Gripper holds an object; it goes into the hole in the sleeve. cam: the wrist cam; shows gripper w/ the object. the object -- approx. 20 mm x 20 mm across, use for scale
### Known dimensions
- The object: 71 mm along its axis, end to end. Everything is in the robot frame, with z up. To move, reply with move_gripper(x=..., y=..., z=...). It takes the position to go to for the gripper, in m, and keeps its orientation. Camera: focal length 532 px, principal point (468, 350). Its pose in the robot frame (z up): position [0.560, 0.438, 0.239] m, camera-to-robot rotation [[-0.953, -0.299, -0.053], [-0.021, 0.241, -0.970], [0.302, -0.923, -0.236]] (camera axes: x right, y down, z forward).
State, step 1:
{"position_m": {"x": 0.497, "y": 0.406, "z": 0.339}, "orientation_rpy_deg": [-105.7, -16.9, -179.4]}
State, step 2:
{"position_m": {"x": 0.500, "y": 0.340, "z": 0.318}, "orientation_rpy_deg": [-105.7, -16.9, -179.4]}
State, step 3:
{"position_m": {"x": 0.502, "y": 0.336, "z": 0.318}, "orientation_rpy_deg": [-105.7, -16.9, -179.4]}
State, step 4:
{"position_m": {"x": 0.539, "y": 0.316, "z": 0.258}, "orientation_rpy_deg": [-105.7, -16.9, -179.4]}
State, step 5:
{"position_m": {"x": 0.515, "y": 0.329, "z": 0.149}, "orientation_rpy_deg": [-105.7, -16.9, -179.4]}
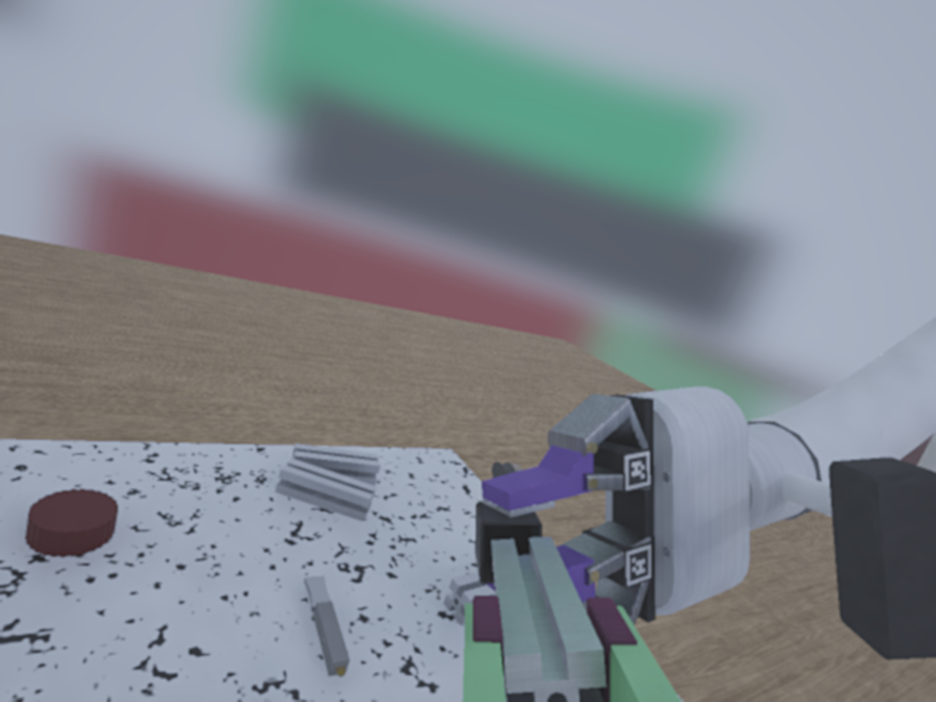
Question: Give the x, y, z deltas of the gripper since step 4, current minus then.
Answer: {"x": -0.024, "y": 0.013, "z": -0.109}
